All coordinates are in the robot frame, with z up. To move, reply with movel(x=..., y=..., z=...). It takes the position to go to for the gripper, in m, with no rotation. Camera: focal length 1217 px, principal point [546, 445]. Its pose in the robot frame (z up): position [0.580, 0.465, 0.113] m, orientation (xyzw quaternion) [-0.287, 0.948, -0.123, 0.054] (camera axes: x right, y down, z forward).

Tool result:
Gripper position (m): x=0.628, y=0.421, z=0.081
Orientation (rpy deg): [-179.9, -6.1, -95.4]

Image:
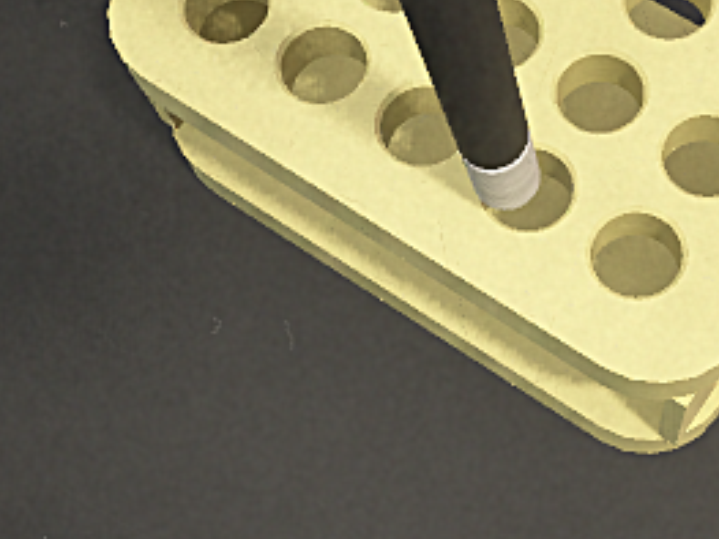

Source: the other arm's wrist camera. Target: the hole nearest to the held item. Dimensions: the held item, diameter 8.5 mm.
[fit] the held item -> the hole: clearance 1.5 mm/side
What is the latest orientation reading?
[-179.9, -6.1, -95.4]
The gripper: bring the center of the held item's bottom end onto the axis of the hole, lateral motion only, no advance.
movel(x=0.626, y=0.419, z=0.081)
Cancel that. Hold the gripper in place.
movel(x=0.628, y=0.421, z=0.081)
